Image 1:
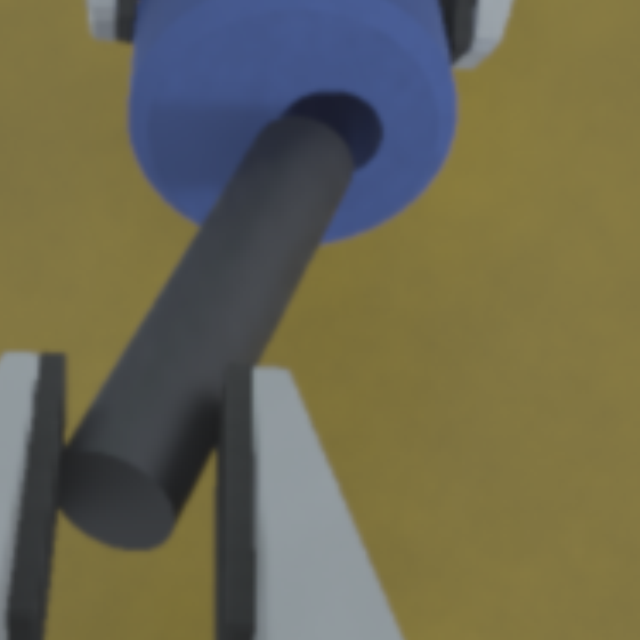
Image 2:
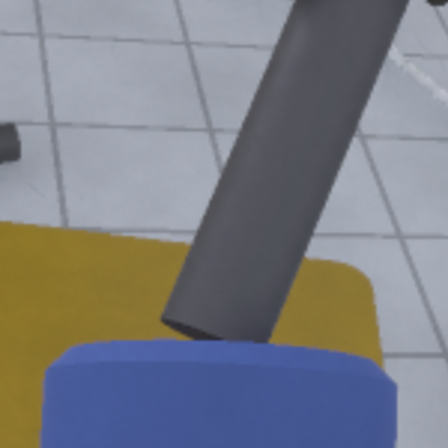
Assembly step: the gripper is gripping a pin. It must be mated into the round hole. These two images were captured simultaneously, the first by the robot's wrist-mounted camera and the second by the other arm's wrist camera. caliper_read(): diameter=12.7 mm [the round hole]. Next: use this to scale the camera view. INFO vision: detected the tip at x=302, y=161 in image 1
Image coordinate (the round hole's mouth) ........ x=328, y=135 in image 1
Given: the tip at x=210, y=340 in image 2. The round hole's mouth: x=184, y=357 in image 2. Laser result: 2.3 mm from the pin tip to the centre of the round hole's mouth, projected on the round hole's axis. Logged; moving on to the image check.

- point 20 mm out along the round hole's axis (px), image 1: x=337, y=245
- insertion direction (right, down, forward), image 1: [0.04, -0.63, 0.78]
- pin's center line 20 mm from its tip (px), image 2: x=277, y=179
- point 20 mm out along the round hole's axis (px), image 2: x=192, y=179
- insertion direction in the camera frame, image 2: [-0.04, 0.99, -0.11]
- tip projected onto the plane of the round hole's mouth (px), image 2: x=209, y=360
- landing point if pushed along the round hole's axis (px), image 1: x=301, y=149
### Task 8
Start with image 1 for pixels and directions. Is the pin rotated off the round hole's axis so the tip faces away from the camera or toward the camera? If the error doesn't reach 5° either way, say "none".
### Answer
none
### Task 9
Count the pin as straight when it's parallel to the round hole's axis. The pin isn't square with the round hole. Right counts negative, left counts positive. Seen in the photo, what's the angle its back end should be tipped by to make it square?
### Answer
-20°
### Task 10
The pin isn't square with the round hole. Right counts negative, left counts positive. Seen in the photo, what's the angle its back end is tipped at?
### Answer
20°
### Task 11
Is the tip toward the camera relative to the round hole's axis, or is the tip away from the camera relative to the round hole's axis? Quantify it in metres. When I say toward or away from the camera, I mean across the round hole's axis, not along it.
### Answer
away, 0.0018 m
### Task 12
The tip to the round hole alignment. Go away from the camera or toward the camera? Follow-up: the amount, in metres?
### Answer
toward, 0.0018 m
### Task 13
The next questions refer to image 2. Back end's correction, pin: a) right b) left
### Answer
b
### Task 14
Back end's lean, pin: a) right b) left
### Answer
a
